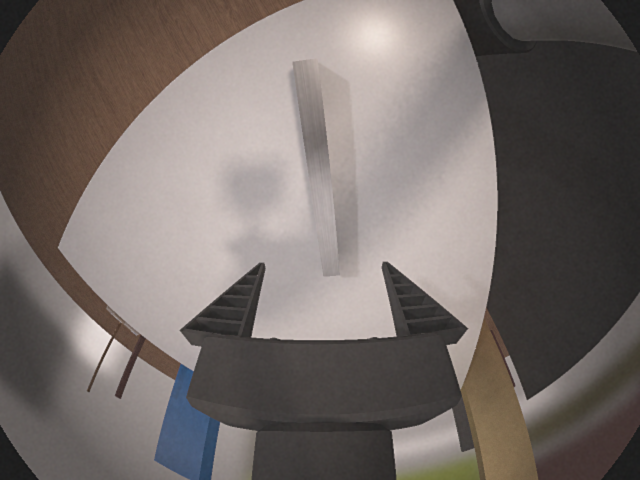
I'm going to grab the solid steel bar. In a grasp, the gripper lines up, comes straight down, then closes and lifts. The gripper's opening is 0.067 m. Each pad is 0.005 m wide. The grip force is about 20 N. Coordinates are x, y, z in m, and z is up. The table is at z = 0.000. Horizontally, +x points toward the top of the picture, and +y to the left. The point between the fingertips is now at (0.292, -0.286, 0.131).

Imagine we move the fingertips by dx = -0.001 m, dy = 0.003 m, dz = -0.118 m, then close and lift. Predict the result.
It's held firmly, and lifts cleanly.

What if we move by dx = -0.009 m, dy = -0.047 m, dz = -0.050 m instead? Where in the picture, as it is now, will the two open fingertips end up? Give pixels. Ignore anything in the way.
(340, 231) and (422, 231)

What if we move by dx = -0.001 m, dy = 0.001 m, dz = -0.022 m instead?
(270, 244) and (373, 243)
